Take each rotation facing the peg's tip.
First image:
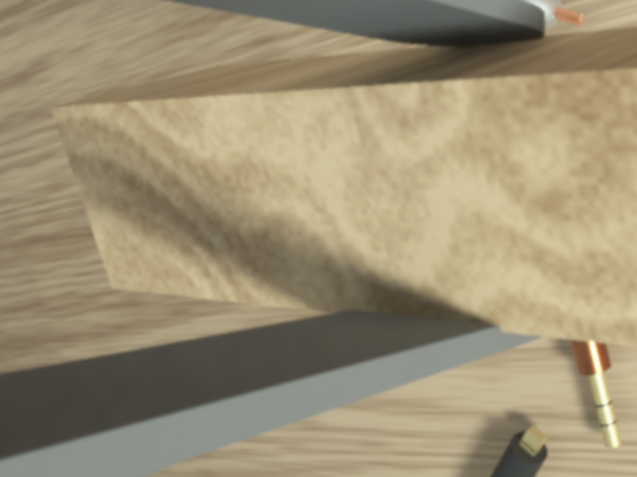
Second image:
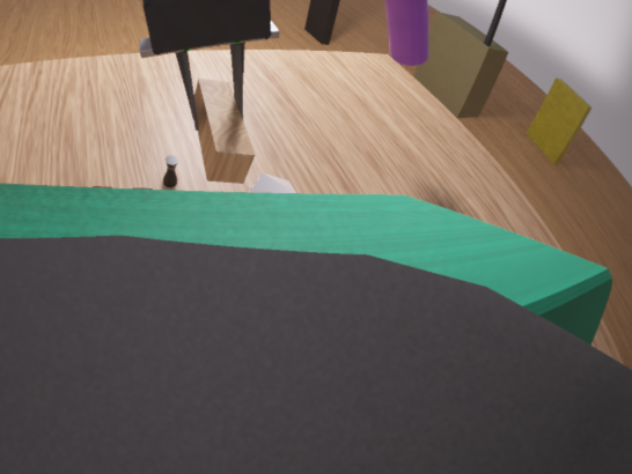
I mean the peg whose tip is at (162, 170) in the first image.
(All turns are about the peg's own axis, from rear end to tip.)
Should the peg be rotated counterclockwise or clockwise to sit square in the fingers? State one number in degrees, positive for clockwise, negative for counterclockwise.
-18
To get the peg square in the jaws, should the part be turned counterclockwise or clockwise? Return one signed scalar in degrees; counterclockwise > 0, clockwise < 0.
18
